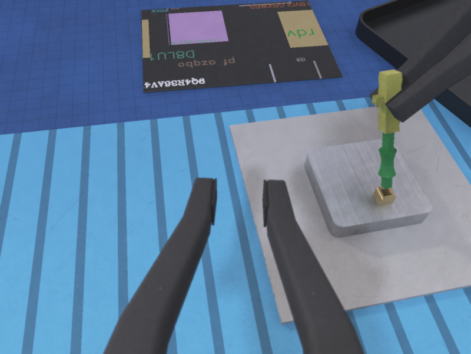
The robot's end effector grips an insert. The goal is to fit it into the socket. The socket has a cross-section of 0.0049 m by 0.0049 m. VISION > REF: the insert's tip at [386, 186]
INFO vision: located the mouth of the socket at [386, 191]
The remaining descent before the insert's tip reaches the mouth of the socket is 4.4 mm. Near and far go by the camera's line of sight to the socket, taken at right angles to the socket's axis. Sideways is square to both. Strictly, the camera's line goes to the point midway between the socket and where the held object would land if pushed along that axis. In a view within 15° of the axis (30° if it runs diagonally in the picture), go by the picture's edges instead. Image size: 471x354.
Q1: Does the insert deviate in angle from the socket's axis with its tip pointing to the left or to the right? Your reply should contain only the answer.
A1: right
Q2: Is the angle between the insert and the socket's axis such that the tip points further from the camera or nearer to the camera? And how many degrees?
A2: nearer, 18 deg
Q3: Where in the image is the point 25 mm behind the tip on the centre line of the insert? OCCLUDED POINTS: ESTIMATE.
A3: [387, 146]
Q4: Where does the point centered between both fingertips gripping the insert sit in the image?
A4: [385, 108]
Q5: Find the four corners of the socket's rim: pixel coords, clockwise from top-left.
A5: [380, 189], [388, 187], [392, 194], [384, 195]
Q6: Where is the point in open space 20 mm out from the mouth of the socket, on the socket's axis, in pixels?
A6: [397, 170]
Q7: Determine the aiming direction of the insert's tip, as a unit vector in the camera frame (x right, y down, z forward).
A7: [0.13, 0.89, 0.44]
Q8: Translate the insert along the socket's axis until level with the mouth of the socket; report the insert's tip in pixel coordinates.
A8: [384, 191]
